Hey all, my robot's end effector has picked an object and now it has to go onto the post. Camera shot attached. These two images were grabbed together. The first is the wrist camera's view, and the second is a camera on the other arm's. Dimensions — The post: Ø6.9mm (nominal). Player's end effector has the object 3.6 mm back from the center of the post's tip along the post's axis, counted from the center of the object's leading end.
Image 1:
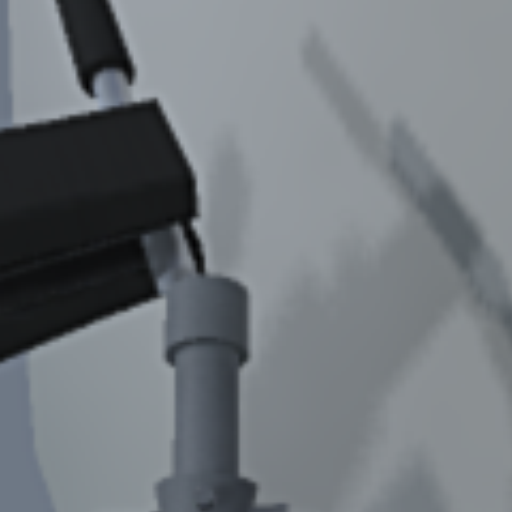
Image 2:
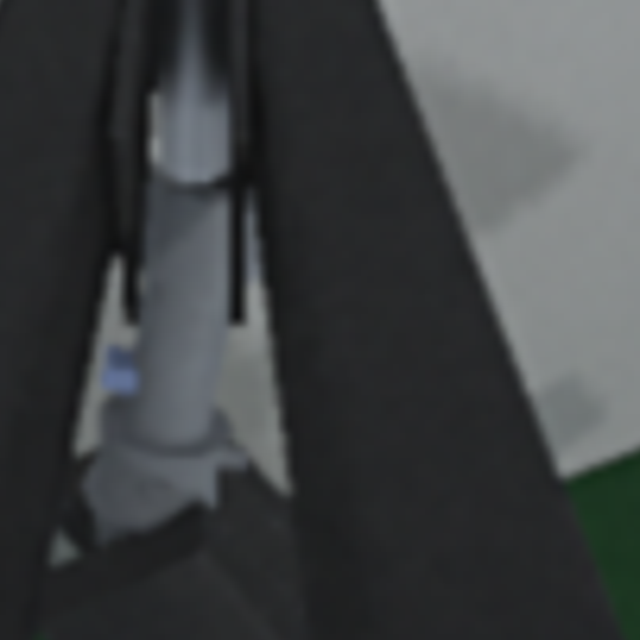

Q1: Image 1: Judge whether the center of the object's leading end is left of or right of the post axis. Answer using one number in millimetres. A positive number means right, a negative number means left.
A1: 3.7

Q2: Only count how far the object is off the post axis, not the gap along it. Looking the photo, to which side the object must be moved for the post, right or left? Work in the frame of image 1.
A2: Left

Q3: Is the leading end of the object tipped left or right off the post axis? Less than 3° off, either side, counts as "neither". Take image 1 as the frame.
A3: right

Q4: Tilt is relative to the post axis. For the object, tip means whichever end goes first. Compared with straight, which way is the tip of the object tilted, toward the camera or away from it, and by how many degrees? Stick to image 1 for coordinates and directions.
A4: Toward the camera, 7°

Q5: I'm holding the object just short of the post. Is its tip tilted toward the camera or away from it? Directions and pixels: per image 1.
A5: Toward the camera.

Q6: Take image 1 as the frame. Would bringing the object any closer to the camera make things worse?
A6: Yes
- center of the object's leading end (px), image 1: (207, 294)
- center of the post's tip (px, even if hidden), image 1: (180, 289)
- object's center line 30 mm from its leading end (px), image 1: (206, 479)
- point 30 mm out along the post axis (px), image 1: (235, 447)
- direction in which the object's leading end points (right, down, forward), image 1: [-0.01, -0.85, 0.52]
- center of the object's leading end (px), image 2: (212, 175)
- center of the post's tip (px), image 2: (195, 170)
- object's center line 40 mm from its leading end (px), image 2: (153, 481)
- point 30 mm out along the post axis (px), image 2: (198, 368)
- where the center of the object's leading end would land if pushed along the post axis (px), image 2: (212, 148)
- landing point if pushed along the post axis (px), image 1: (201, 277)
